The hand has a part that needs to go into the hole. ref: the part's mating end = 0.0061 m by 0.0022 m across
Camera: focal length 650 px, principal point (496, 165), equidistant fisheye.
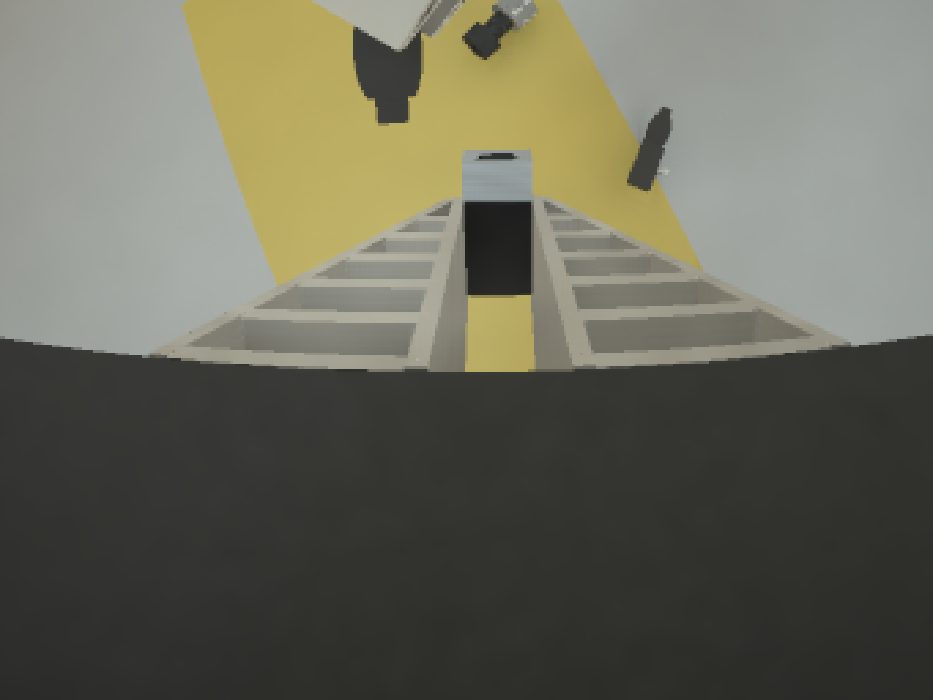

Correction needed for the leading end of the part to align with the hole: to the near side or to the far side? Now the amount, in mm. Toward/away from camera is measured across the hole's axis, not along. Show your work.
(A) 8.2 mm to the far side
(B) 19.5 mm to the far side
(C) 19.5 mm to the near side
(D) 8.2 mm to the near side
Tip at (393, 121), hole at (497, 156)
Gap along the axis ≈ 1.3 mm
Pushed straight in, it lands at (393, 127)
Its miss has a component of 32.9 px to the far side
Scale that way ≈ 1.69 px/mm
Offset = 32.9 / 1.69 = 19.5 mm
Final answer: C
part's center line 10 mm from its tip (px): (389, 70)
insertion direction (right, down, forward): [0.01, 0.94, 0.33]
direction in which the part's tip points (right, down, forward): [0.01, 0.90, 0.44]
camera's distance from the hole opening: 10.3 cm
